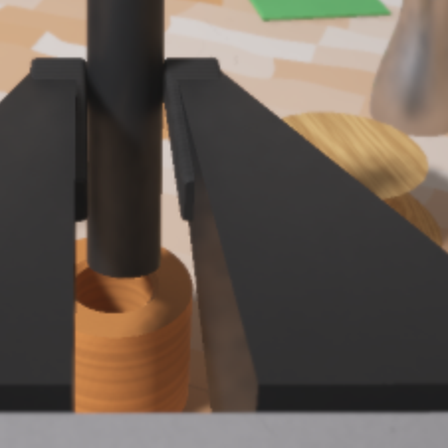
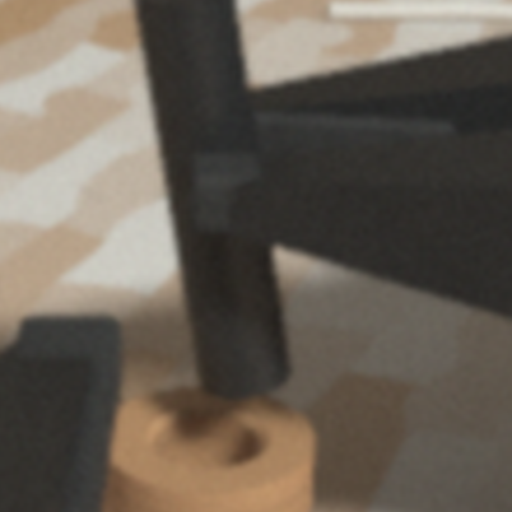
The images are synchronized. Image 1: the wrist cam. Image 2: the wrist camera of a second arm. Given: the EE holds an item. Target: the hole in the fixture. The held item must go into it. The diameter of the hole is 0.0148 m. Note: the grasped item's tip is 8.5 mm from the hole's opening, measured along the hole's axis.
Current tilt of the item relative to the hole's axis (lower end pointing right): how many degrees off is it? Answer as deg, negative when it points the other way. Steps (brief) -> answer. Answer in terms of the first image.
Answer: Lower end at x=123, y=260
30 mm back along its center line: x=124, y=96
If it were straight, that would be at x=125, y=109
The difference has a component of 0.8 px left
At about 5.99 px/mm, that's 0.8 / 5.99 = 0.1 mm
Its top leans asin(0.1 / 30) = 0° that way
=> 0
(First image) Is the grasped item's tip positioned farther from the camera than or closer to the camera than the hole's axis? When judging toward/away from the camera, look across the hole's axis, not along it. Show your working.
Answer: The first image: lower end at x=123, y=260, hole at x=112, y=282
The second image: lower end at x=245, y=375, hole at x=208, y=436
Let g be the gap along the axis, d the offset away from the first image's camera, and s the offset to the right in the first image
s ≈ 1.9 mm
In the first image it looks 3.8 mm out along the axis: 0.79 g + 0.62 d = 3.8
In the second image it looks 4.8 mm across the axis (right is positive): -1.0 d - 0.02 s = 4.8
Solving: g = 8.6 mm, d = -4.8 mm
=> Closer
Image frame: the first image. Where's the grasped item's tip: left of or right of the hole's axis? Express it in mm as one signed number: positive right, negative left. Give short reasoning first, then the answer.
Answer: Lower end at x=123, y=260, hole at x=112, y=282
Gap along the axis ≈ 8.5 mm
Pushed straight in, it lands at x=123, y=300
Its miss has a component of 10.5 px right
Scale that way ≈ 5.54 px/mm
Offset = 10.5 / 5.54 = 1.9 mm
=> 1.9
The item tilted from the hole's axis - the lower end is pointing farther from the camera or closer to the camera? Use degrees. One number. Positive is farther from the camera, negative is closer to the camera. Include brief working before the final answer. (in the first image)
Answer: If it were straight, the item would be seen about 53° from end-on
It's seen about 63° from end-on
Its top leans 63 - 53 = 10° farther from the camera, so its lower end points closer to the camera
=> -10
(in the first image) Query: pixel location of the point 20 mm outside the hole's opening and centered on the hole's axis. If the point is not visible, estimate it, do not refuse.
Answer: x=113, y=188
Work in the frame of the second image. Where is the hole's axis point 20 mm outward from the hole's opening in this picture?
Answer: x=212, y=305
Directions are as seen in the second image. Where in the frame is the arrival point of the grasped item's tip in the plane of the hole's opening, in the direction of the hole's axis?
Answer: x=243, y=430
